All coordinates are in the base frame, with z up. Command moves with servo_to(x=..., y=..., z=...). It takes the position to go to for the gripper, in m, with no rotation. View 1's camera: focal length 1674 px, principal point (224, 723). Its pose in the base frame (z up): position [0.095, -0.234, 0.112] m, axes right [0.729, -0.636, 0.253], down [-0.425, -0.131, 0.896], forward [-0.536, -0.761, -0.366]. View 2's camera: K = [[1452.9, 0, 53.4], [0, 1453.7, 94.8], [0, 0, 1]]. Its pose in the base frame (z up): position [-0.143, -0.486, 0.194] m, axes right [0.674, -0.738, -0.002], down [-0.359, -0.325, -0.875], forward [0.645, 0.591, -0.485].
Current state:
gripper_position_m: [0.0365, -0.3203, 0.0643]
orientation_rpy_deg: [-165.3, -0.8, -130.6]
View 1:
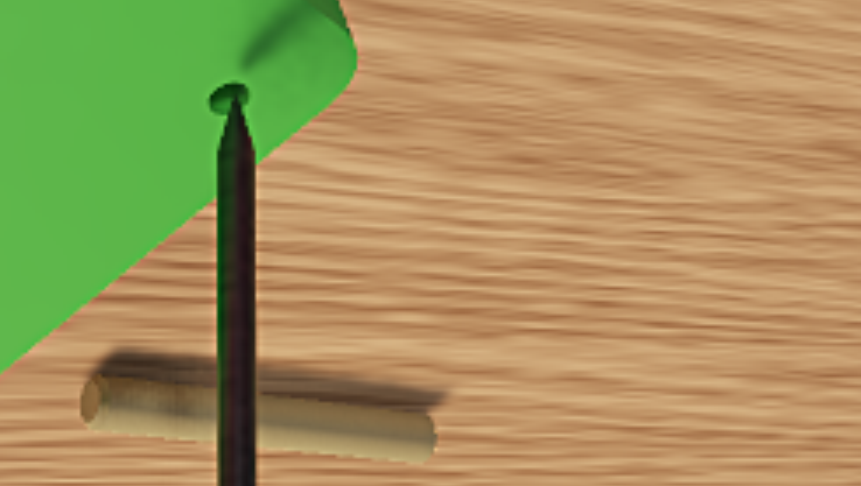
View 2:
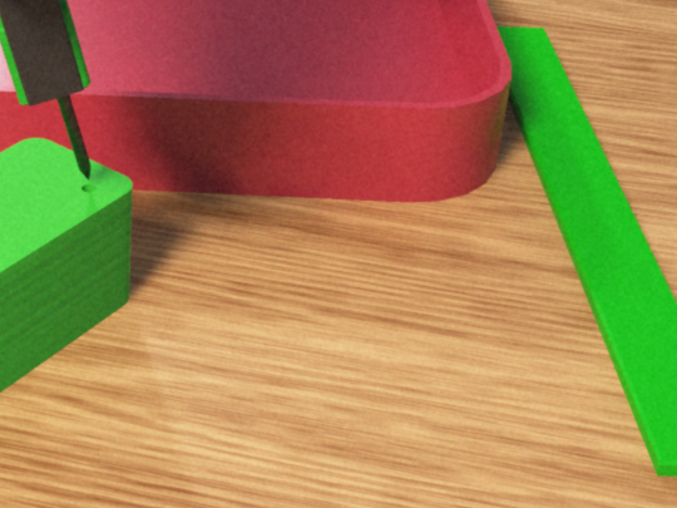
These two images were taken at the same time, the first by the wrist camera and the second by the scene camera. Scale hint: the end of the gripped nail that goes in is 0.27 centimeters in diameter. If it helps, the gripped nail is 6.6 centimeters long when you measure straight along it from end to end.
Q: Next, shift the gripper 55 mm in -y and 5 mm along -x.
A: servo_to(x=0.0315, y=-0.3753, z=0.0643)

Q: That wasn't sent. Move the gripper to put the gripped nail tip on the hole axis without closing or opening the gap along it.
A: servo_to(x=0.0354, y=-0.3214, z=0.0643)
